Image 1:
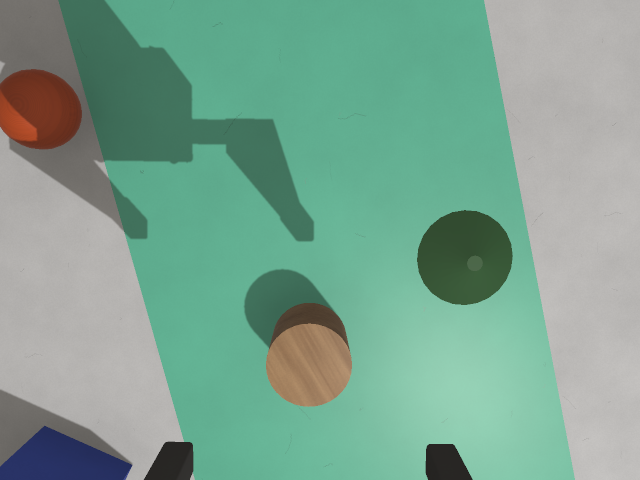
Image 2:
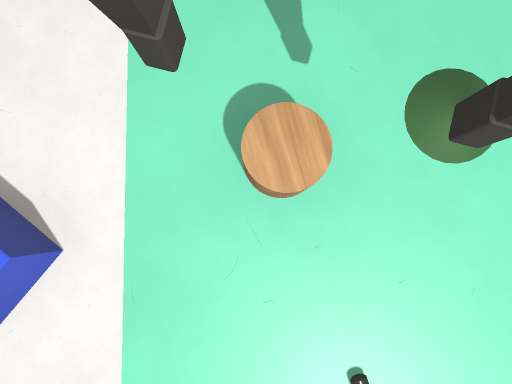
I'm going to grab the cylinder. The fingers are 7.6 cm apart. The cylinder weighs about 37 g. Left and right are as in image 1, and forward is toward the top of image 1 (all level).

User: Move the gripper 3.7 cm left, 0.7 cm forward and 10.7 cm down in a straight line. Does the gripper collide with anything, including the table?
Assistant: Yes.
